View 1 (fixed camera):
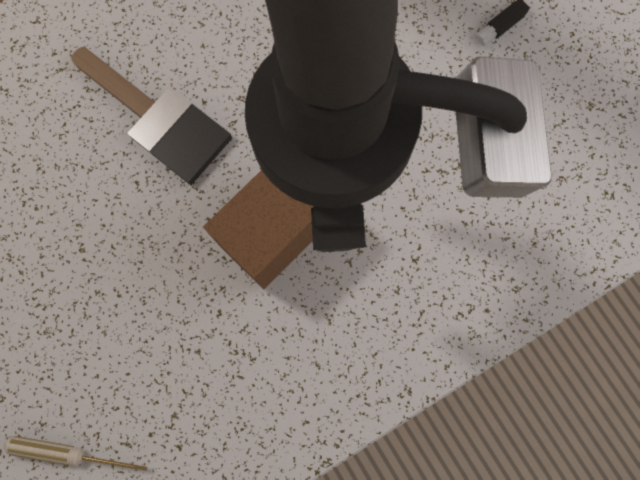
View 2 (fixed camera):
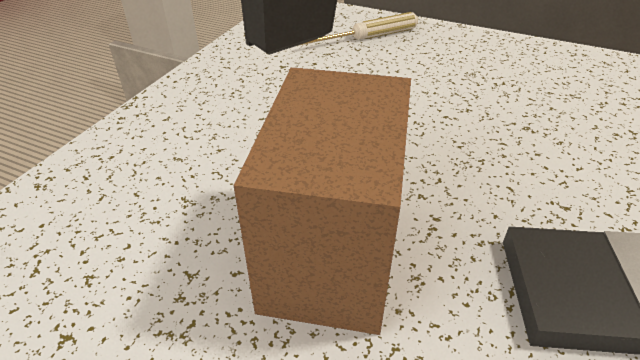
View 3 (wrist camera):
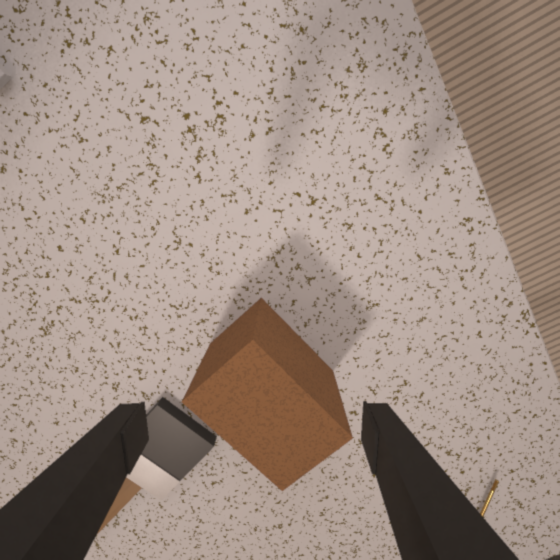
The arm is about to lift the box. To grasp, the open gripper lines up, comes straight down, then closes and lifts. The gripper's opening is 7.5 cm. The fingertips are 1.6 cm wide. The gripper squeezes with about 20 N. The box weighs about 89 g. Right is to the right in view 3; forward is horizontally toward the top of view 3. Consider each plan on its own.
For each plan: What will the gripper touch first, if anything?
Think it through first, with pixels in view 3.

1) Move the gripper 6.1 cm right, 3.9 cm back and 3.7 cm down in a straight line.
Path of the gripper's tip: [254, 420] to [388, 441]
Height above the table: 14.1 cm to 10.4 cm
Nothing is in the way.
Answer: Nothing

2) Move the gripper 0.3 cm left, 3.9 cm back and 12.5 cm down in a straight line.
Path of the gripper's tip: [254, 420] to [264, 356]
Height above the table: 14.1 cm to 1.6 cm
After 7.3 cm, a finger hits the box at [193, 391].
Answer: The box

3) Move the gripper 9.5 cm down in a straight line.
Path of the gripper's tip: [254, 420] to [266, 321]
Height above the table: 14.1 cm to 4.6 cm
Nothing is in the way.
Answer: Nothing
